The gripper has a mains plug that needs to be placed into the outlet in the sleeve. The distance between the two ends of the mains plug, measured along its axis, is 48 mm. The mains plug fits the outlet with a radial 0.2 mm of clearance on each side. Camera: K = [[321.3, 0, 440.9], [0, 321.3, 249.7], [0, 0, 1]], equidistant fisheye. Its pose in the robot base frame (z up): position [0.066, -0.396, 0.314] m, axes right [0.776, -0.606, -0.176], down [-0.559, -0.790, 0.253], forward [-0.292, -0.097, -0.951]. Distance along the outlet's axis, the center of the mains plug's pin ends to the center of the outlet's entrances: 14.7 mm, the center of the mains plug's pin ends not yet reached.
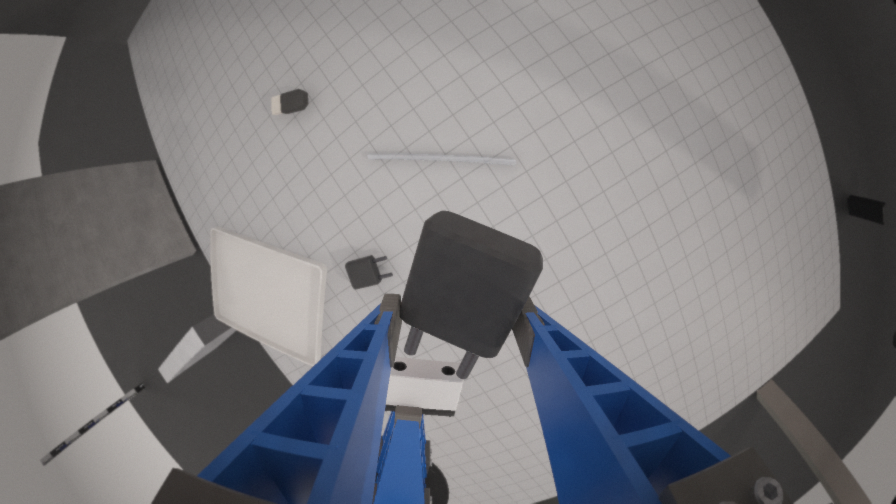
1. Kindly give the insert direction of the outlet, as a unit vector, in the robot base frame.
[-0.73, -0.68, -0.10]
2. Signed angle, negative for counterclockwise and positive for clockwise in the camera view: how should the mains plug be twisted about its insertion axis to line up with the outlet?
-18°
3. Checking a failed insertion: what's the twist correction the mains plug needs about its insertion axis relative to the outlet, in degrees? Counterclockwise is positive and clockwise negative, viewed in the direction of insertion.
18°
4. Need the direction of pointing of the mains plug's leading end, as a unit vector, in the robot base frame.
[-0.83, -0.55, -0.14]
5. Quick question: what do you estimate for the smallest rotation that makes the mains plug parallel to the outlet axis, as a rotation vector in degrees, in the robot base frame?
[-2, 1, 10]
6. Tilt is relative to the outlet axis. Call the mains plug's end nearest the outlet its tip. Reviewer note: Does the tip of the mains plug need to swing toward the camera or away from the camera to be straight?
The tip needs to swing 4° toward the camera.
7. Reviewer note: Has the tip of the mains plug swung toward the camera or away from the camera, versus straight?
The tip has swung 4° away from the camera.
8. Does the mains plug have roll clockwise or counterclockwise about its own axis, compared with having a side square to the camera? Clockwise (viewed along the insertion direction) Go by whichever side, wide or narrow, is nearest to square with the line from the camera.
Clockwise
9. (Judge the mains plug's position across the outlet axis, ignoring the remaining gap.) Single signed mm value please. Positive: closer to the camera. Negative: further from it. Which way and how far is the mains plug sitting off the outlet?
12.3
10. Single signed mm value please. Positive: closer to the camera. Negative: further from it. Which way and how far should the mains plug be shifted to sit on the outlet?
-12.3
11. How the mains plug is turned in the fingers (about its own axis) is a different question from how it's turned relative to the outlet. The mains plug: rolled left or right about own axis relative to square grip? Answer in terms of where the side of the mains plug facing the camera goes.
Left
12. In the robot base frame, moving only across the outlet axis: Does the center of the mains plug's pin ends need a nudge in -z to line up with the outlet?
Yes
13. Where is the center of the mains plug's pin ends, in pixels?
(435, 363)
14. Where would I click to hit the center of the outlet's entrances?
(424, 368)
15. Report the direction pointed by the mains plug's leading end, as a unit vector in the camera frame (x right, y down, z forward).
[-0.29, 0.86, 0.43]
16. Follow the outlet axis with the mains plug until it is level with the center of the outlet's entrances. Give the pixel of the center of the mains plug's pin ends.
(430, 392)
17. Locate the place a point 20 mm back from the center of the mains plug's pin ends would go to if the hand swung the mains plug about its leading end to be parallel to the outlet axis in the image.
(443, 314)
